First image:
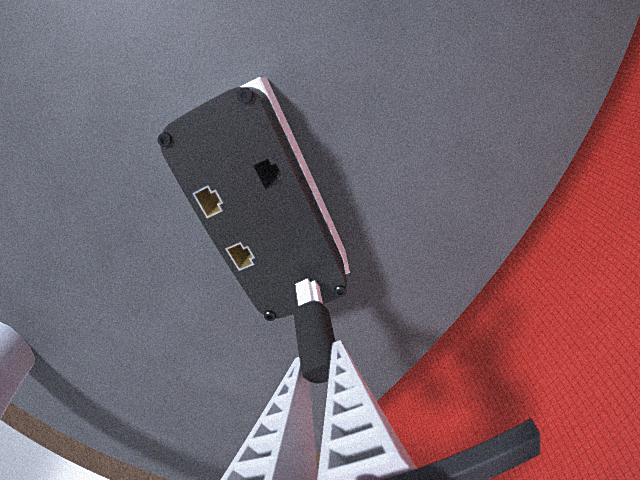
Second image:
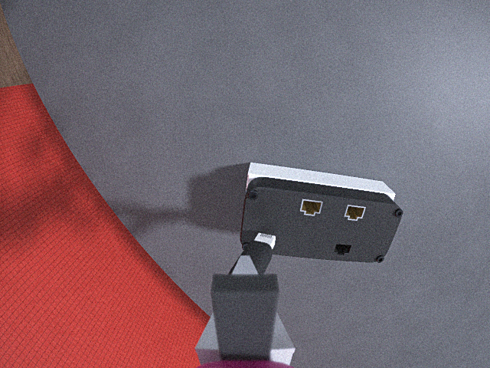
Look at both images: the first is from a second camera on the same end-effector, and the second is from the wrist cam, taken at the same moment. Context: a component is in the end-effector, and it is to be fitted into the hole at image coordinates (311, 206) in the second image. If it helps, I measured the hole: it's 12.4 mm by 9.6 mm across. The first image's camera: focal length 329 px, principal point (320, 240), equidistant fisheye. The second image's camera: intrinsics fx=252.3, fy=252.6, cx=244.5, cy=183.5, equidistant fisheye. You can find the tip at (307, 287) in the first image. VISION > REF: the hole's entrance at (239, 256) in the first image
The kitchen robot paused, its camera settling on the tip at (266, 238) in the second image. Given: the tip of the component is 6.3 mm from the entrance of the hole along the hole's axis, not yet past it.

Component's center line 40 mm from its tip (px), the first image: (319, 358)
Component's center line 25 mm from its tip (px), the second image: (254, 259)
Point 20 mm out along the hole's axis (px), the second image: (316, 221)
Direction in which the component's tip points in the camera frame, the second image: [0.36, -0.33, 0.87]
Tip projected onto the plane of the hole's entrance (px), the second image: (267, 233)
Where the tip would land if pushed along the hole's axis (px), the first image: (307, 280)
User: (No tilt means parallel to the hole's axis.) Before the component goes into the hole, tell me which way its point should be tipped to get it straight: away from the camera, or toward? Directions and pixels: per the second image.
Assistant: Toward
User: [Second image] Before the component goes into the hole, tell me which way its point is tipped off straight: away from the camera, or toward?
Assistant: Away
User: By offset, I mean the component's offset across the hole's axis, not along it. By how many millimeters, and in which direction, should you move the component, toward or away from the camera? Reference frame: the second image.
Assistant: 17 mm toward the camera
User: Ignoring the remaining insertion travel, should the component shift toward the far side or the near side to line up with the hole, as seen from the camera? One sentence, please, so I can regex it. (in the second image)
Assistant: It should shift toward the near side.
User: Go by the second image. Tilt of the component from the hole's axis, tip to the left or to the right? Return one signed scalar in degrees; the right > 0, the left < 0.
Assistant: 15
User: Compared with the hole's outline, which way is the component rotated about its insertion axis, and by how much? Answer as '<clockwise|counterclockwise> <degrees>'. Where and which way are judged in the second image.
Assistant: counterclockwise 6
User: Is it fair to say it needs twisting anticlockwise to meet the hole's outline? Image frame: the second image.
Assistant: No
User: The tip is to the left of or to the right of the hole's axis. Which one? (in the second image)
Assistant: Left
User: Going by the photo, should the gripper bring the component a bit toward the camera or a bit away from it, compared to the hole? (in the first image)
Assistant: A bit toward the camera, 8 mm.
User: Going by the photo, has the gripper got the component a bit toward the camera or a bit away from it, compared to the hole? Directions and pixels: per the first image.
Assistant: A bit away from the camera, 8 mm.
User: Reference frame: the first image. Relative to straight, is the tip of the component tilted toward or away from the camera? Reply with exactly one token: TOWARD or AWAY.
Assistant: TOWARD
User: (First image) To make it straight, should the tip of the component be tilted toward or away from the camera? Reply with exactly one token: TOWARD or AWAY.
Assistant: AWAY
